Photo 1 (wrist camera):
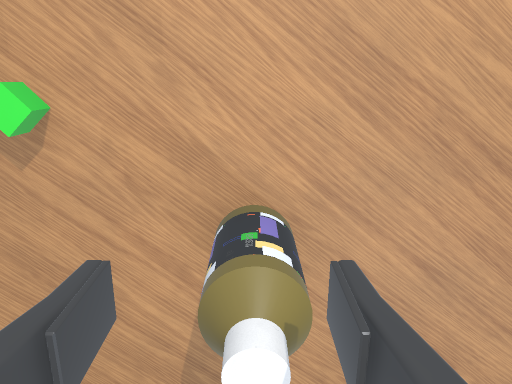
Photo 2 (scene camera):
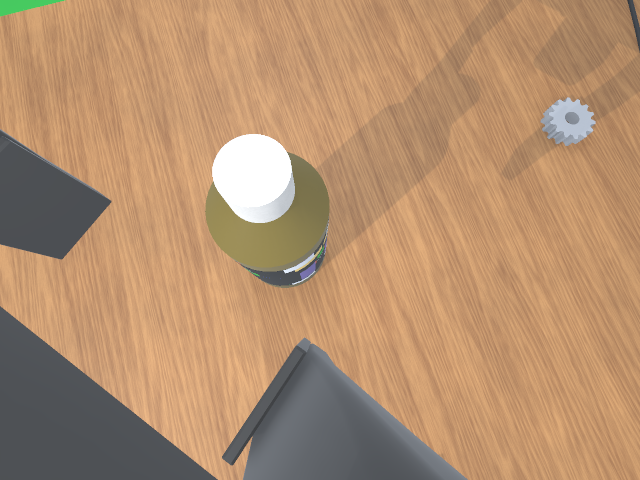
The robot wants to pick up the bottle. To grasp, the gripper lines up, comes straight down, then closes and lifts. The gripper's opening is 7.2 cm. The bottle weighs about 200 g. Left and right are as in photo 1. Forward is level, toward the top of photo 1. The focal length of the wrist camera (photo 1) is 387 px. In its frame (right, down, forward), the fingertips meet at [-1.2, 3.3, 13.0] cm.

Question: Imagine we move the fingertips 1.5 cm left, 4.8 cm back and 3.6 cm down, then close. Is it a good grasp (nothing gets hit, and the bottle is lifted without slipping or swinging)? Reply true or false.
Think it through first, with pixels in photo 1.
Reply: Open fingertips: [119, 340] and [276, 340]
Their height above the table: 10.9 cm
Way in: a finger hits the bottle at [281, 357].
Answer: false
